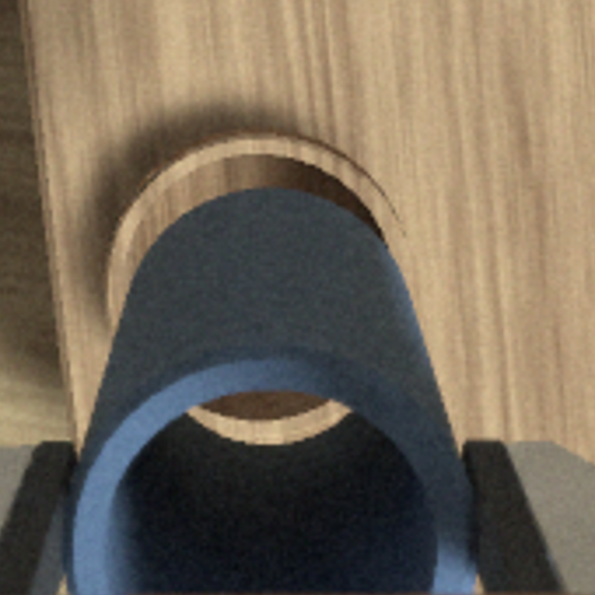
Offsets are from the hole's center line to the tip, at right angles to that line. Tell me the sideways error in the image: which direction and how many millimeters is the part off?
Right, 0.8 mm

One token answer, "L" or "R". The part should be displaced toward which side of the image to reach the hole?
L

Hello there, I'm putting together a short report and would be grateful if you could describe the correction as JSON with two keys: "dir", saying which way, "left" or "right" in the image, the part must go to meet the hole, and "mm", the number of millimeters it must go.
{"dir": "left", "mm": 0.8}

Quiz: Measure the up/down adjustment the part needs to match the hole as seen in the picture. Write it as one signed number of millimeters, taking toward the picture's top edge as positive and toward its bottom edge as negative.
-3.7 mm
